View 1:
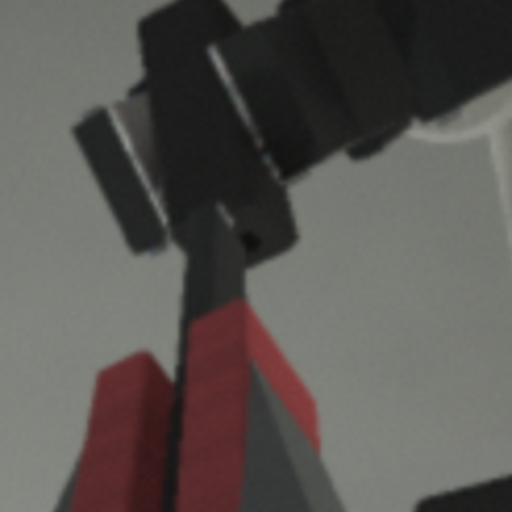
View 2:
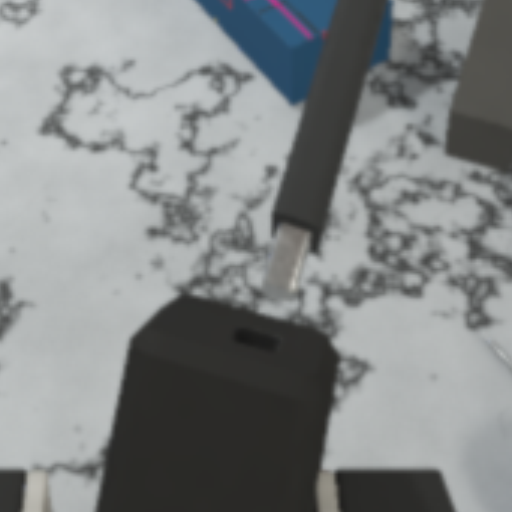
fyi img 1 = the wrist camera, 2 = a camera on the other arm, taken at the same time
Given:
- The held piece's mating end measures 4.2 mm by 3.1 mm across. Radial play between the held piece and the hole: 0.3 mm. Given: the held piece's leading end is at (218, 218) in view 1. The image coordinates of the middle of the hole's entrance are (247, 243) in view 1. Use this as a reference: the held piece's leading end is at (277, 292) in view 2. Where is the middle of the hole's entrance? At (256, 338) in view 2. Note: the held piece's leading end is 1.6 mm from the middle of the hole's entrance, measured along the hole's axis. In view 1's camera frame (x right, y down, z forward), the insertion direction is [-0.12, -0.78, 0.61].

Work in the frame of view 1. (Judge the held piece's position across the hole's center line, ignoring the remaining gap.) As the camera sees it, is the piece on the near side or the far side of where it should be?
the near side
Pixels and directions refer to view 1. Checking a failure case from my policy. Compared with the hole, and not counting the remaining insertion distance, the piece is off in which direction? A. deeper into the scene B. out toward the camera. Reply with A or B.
B
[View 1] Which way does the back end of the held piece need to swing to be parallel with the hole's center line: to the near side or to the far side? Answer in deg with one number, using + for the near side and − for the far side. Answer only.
-26
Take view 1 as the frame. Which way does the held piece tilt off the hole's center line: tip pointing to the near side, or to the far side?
far side
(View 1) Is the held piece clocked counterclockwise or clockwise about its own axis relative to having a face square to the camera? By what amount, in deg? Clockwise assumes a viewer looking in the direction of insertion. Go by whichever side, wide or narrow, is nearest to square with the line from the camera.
Can't tell exactly from this view: probably between 2° clockwise and 55° counterclockwise. A closer look or another angle would help.
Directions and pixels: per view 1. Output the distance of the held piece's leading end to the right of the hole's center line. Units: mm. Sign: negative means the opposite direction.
-3.4
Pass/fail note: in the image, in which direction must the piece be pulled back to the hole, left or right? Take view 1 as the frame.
Right
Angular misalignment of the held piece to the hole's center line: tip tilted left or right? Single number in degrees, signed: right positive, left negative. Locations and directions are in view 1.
5
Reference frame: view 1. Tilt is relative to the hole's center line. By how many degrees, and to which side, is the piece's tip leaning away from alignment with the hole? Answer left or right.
5 degrees, right
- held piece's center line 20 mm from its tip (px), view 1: (215, 288)
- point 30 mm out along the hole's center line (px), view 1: (282, 419)
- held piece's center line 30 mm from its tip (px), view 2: (361, 7)
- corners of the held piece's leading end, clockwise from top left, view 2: (261, 280), (294, 292), (294, 304), (261, 292)
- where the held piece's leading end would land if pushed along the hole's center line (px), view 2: (274, 311)
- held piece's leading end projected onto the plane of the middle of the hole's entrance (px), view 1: (216, 209)
